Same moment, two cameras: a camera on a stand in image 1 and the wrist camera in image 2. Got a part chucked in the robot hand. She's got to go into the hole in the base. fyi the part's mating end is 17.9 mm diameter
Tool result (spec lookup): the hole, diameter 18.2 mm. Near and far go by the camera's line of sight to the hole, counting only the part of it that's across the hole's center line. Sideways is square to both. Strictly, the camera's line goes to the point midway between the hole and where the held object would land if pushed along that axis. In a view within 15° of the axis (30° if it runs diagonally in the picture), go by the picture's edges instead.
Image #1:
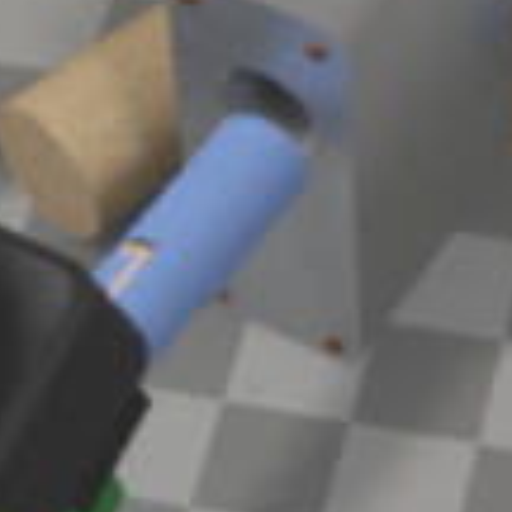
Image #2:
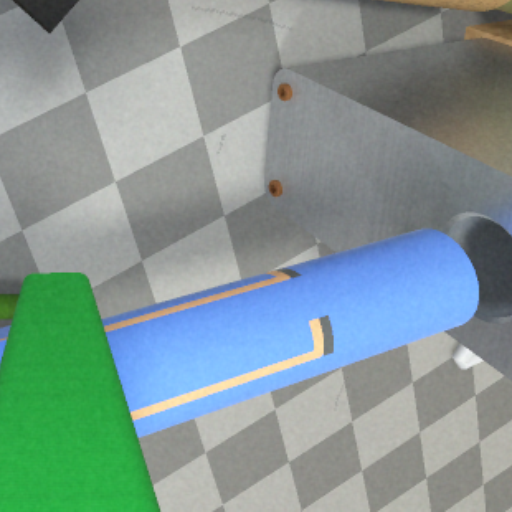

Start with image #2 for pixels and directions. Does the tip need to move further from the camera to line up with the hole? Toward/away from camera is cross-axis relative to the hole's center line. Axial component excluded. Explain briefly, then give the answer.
Image #2: tip at [445, 274], hole at [481, 267]
Image #1: tip at [270, 147], hole at [266, 112]
Let g be the gap along the axis, d the offset away from image #2's camera, and s the offset downward in image #2
s ≈ -0.5 mm
In image #2 it looks 6.0 mm out along the axis: 0.72 g + 0.7 d = 6.0
In image #1 it looks 4.4 mm across the axis (right is positive): 0.94 d + 0.35 s = 4.4
Solving: g = 3.6 mm, d = 4.9 mm
Answer: no
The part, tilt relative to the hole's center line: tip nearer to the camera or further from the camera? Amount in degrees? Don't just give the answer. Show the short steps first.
If it were straight, the part would be seen about 48° from end-on
It's seen about 47° from end-on
Its tail end leans 48 - 47 = 1° nearer to the camera, so its tip points further from the camera
Answer: 1° further
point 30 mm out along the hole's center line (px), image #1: [170, 230]
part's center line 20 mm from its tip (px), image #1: [207, 224]
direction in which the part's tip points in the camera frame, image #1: [0.49, -0.67, 0.56]
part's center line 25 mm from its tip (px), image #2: [337, 308]
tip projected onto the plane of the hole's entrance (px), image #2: [460, 270]
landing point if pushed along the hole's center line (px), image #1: [281, 133]
